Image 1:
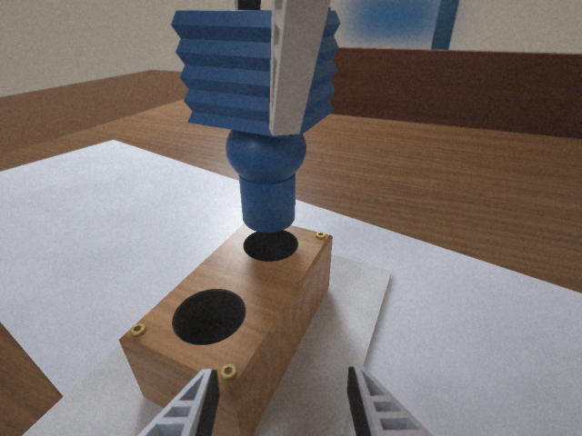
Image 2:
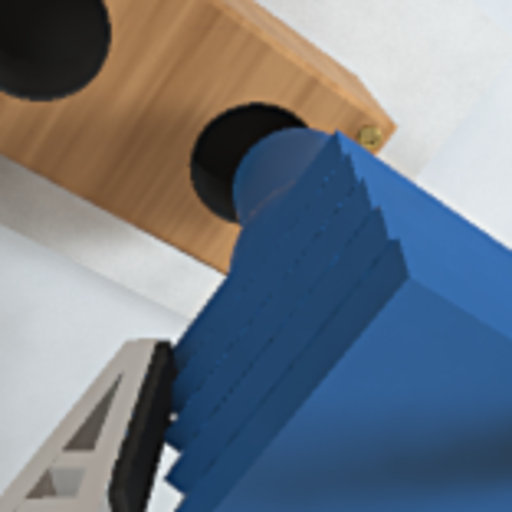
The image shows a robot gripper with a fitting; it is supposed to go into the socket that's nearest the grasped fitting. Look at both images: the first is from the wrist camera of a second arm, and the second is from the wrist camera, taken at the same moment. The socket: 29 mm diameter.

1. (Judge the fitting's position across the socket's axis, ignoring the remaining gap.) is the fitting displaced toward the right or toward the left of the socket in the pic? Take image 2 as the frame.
toward the right
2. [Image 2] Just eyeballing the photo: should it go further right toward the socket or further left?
It should go further left.
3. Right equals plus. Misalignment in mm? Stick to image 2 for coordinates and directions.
6.7 mm
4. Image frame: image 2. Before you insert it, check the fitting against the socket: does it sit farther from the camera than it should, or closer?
Farther
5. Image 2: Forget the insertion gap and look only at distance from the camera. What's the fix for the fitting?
Move it toward the camera.
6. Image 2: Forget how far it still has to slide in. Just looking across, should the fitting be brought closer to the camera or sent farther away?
closer
